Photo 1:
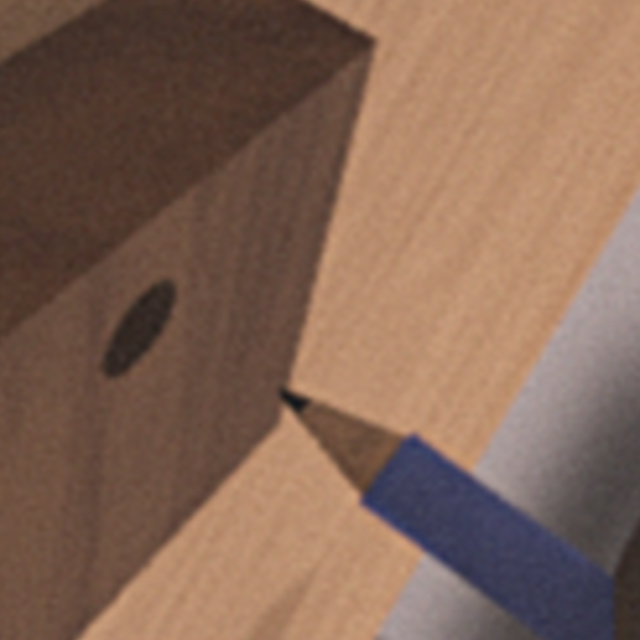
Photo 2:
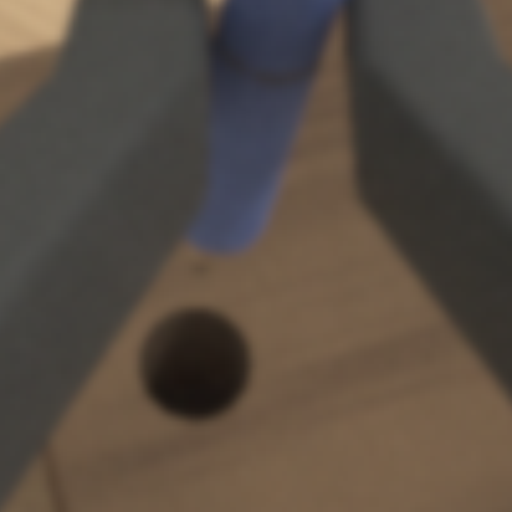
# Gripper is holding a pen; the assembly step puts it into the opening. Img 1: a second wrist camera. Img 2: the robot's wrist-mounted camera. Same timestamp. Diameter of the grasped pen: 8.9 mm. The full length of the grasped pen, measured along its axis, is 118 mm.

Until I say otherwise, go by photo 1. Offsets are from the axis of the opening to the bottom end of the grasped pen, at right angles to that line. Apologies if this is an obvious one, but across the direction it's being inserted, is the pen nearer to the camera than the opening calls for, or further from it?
further

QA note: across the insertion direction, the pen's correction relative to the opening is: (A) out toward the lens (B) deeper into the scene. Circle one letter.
A

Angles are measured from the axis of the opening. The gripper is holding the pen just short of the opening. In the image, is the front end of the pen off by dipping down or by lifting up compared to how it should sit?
up

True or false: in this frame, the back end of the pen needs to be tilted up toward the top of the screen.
True
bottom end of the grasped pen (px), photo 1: (280, 390)
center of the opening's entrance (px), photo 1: (140, 328)
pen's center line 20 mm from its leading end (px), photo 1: (443, 509)
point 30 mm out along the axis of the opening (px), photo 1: (403, 483)
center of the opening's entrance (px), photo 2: (195, 363)
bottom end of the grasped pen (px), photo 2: (200, 268)
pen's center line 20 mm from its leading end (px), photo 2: (229, 172)
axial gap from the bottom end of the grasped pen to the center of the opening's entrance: 14.3 mm
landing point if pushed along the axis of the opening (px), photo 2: (196, 332)
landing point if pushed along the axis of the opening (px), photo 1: (158, 319)
